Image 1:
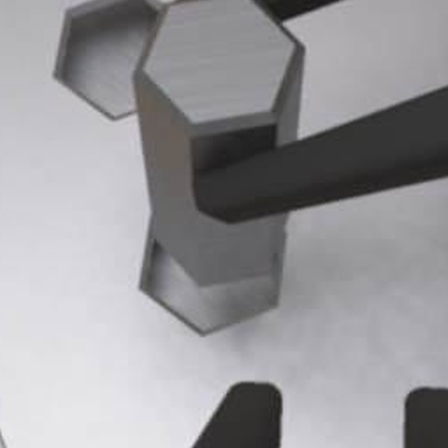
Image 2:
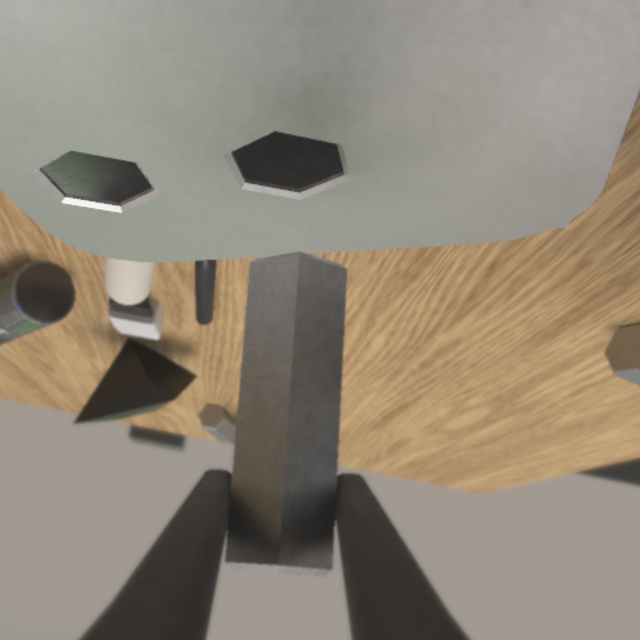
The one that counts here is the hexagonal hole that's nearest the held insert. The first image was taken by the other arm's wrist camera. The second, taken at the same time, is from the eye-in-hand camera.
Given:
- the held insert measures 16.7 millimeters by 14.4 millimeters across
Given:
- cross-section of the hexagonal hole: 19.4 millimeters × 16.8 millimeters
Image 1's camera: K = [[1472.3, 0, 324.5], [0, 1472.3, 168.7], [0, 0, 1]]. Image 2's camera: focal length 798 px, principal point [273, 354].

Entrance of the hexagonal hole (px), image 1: [213, 259]
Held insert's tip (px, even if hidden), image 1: [222, 228]
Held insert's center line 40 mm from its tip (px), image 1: [220, 81]
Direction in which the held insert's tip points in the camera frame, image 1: [-0.06, 0.40, 0.92]
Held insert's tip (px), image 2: [298, 270]
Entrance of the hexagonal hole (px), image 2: [288, 168]
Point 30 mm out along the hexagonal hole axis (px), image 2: [283, 346]
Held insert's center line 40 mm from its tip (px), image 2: [280, 537]
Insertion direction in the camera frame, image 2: [0.03, -0.96, 0.29]
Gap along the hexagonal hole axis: 17.9 mm
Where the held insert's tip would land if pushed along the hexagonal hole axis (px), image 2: [300, 166]
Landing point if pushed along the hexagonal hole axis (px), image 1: [220, 272]
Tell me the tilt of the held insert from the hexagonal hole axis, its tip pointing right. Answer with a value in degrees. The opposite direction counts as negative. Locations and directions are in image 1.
1
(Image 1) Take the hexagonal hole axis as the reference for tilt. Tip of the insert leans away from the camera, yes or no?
No
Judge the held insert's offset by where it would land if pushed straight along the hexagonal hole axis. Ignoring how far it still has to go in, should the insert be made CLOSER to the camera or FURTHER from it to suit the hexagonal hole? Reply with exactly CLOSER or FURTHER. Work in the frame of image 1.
FURTHER
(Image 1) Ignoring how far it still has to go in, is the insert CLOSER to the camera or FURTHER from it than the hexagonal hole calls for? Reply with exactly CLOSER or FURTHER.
CLOSER
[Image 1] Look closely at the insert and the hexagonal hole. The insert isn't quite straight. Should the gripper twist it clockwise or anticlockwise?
anticlockwise
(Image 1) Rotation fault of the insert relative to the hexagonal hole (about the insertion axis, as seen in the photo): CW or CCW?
CW
